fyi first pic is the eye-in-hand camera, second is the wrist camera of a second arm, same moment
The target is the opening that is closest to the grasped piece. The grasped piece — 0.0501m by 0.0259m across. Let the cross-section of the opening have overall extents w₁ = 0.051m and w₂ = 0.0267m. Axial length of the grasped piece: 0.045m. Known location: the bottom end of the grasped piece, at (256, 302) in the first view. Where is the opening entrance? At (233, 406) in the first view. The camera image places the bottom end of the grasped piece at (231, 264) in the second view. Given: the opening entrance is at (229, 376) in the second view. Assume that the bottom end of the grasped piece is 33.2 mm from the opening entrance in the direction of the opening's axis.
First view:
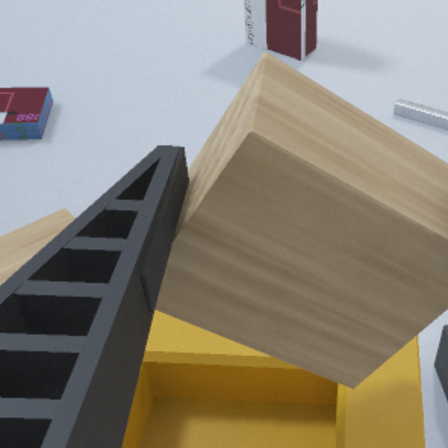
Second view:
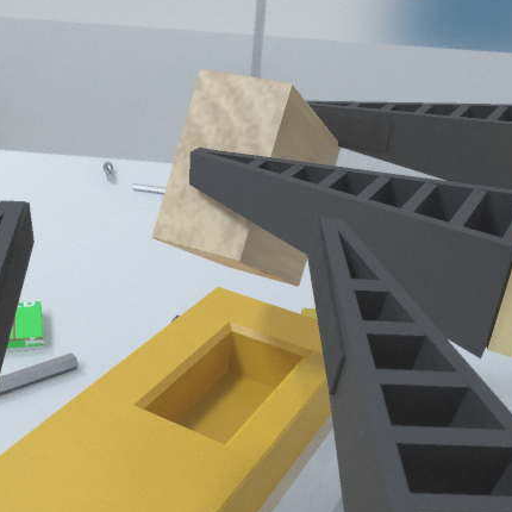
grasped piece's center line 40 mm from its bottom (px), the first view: (364, 179)
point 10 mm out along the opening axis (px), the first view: (231, 382)
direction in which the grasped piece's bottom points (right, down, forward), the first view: [-0.58, 0.59, 0.56]
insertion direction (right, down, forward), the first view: [-0.07, 0.70, 0.71]
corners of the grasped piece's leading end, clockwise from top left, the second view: (153, 238), (238, 262), (297, 286), (226, 266)
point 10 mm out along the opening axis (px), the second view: (231, 348)
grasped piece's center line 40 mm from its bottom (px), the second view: (271, 128)
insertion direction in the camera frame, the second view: [-0.05, 0.85, 0.53]
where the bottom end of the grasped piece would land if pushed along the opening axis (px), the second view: (224, 360)
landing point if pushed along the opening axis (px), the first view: (262, 388)

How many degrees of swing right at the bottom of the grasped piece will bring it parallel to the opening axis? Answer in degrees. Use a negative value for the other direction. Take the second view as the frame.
+12.1

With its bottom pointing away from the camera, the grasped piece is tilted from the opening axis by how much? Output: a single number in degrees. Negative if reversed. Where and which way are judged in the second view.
-29.2

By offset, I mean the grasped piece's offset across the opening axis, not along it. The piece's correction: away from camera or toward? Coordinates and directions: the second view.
Toward the camera.

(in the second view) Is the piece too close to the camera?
No.
